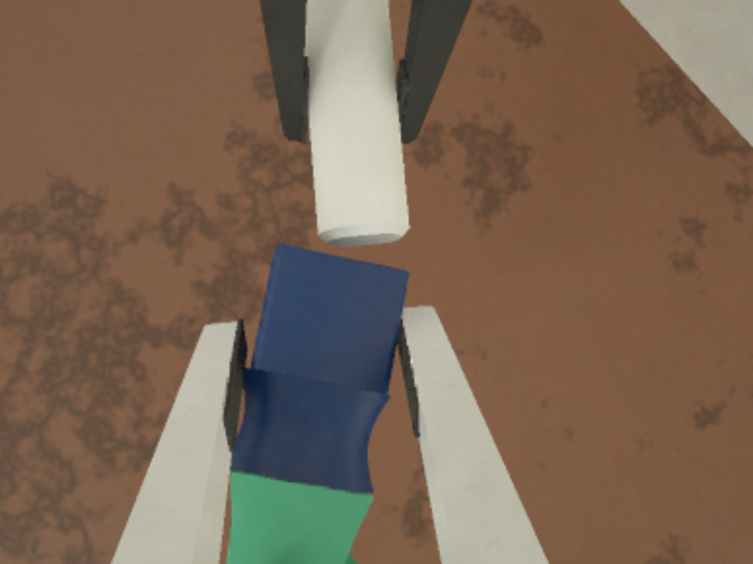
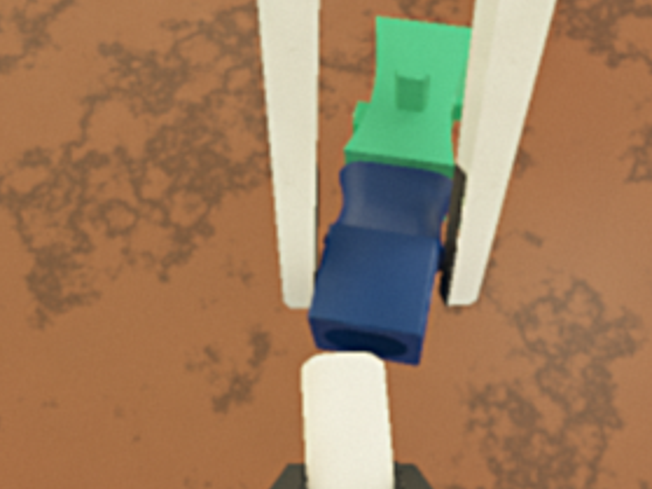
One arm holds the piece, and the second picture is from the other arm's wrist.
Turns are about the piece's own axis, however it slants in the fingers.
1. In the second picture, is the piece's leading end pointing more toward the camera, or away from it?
Toward
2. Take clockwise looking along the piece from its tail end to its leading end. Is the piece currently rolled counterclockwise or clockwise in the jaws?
Clockwise
